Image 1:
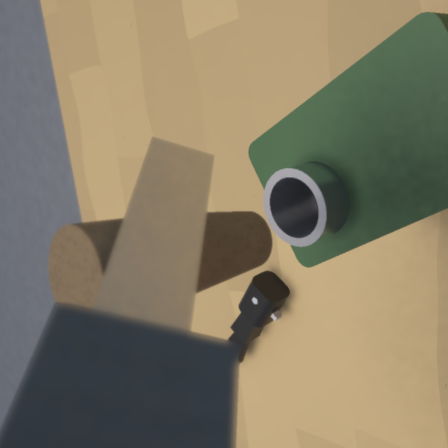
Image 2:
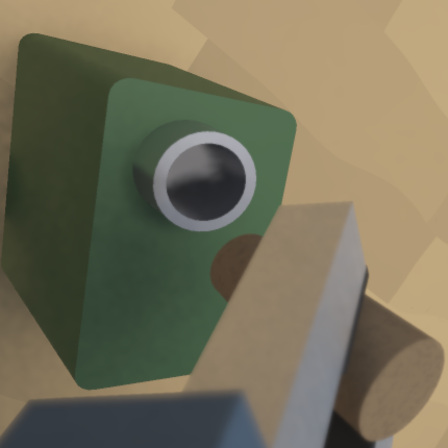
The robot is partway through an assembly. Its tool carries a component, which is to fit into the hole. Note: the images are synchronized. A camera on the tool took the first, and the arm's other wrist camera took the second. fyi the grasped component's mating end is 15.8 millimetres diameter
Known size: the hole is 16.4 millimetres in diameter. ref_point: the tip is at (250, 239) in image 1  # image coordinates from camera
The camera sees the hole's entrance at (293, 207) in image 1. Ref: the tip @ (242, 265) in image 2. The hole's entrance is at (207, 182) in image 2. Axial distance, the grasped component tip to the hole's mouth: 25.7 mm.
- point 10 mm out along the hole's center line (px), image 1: (267, 217)
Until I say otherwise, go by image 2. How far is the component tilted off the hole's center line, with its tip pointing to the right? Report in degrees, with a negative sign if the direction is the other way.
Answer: -3.7
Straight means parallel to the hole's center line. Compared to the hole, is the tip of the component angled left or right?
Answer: Left.
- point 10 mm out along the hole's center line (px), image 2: (231, 197)
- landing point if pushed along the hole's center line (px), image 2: (181, 218)
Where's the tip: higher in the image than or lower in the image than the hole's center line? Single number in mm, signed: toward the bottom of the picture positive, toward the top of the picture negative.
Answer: 5.7
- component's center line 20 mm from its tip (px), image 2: (313, 319)
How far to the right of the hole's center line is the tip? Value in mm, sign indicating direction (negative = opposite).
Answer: -6.9
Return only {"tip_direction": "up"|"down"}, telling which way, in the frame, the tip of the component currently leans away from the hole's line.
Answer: {"tip_direction": "up"}
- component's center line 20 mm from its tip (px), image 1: (178, 255)
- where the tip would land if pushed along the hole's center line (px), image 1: (321, 211)
